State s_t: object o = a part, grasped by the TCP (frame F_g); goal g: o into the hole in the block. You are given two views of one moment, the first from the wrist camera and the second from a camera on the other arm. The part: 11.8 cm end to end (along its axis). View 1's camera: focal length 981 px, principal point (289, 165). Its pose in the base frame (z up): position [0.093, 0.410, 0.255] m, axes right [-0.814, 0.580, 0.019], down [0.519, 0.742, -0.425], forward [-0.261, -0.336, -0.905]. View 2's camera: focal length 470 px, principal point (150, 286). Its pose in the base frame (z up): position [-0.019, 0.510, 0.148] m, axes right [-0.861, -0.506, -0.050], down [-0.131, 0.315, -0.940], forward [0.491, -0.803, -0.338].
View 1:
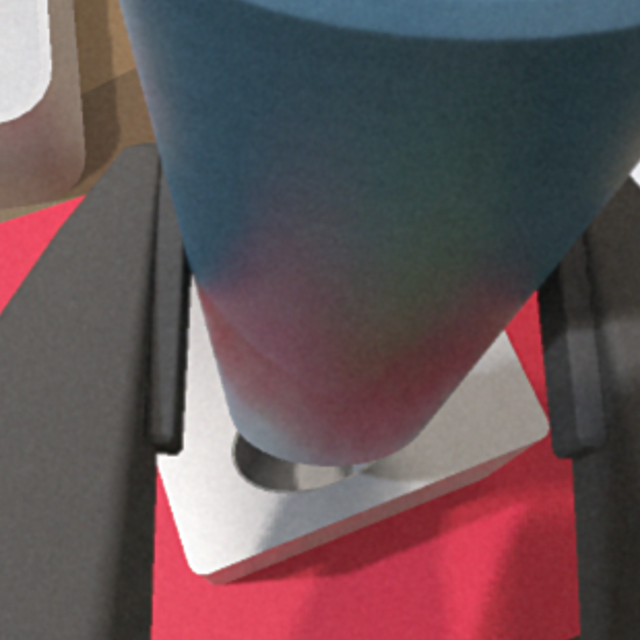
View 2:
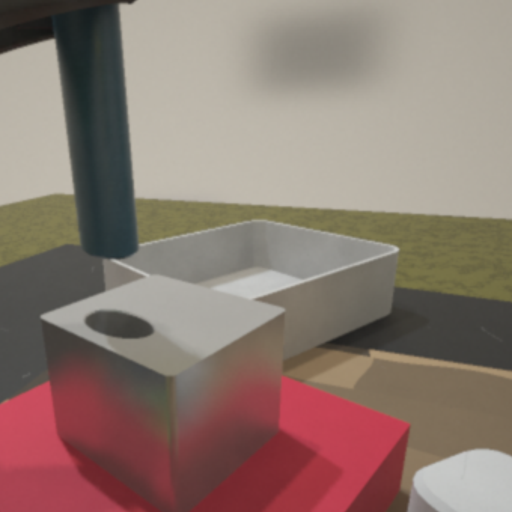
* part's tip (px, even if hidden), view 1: (328, 407)
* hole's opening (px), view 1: (317, 431)
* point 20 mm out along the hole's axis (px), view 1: (323, 408)
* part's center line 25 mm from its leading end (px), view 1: (337, 370)
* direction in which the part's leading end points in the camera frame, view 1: [-0.01, 0.41, 0.91]
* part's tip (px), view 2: (109, 248)
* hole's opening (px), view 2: (118, 323)
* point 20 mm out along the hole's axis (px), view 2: (113, 267)
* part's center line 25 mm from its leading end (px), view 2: (101, 169)
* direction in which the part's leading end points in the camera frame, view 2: [0.07, 0.94, 0.33]
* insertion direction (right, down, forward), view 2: [0.05, 0.94, 0.34]
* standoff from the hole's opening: 26.4 mm
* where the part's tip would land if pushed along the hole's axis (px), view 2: (115, 324)
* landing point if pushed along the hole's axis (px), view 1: (320, 438)
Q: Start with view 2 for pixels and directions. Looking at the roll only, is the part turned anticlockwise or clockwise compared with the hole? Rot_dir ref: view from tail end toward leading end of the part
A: clockwise
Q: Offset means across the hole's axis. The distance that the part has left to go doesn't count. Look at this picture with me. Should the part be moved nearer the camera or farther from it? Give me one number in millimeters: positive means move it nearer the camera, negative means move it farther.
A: -0.8 mm
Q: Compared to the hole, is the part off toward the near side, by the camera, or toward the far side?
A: Toward the near side, 0.8 mm.
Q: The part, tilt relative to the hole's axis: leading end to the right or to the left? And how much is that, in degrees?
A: right, 1.1°
